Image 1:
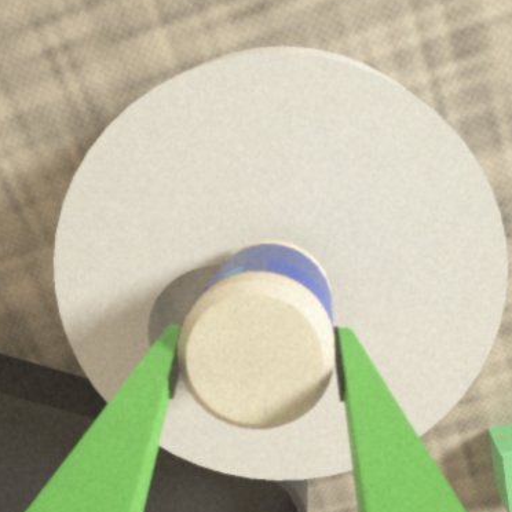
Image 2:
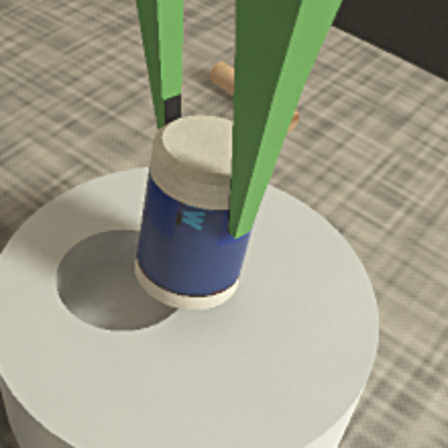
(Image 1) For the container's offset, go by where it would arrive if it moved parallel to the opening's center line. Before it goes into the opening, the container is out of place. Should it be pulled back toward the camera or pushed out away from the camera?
Pushed out
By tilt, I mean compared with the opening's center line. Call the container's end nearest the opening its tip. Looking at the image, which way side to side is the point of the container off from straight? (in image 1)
Right
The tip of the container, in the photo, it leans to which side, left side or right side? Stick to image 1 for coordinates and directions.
right
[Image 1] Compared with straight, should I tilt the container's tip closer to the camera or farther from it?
Closer to the camera.
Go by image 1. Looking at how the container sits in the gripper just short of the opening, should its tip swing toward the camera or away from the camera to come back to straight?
Its tip should swing 7° toward the camera.
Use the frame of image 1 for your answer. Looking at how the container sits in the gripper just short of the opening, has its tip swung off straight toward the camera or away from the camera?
Its tip has swung 7° away from the camera.
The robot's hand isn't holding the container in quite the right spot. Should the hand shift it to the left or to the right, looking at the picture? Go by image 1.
It should shift it to the left.
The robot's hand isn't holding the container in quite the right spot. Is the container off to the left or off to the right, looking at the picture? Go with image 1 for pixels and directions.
It's off to the right.
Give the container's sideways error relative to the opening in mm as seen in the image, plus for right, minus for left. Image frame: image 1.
+10 mm
